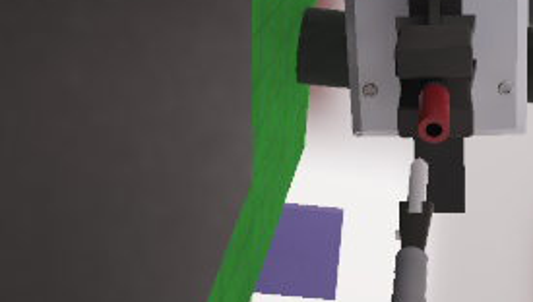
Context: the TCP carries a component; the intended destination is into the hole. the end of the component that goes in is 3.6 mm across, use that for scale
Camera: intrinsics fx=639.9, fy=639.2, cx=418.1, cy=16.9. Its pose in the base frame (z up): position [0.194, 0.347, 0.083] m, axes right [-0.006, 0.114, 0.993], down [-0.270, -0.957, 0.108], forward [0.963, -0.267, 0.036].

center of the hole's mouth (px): [433, 130]
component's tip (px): [419, 162]
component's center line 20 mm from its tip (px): [413, 236]
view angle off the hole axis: 34°
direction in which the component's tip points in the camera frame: [0.05, -0.45, 0.89]
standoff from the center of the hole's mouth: 11.5 mm
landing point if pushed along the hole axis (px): [420, 130]
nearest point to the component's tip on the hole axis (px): [433, 162]
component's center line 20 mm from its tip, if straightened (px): [416, 233]
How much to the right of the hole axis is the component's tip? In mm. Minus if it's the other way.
-2.9
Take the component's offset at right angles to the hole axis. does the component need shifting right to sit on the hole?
yes
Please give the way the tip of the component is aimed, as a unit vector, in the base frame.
[0.98, 0.20, 0.04]
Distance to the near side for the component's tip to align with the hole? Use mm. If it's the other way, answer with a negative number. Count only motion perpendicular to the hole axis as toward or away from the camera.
0.1
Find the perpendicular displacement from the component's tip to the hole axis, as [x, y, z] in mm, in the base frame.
[-0.1, 0.4, 2.8]
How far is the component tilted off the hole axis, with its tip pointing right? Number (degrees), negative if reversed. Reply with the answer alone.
1
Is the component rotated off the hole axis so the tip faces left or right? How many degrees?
1° right
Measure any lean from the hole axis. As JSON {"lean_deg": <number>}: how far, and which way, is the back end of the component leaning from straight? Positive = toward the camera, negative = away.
{"lean_deg": -2}
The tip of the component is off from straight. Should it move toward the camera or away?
away
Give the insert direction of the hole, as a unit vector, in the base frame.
[0.99, 0.15, 0.02]
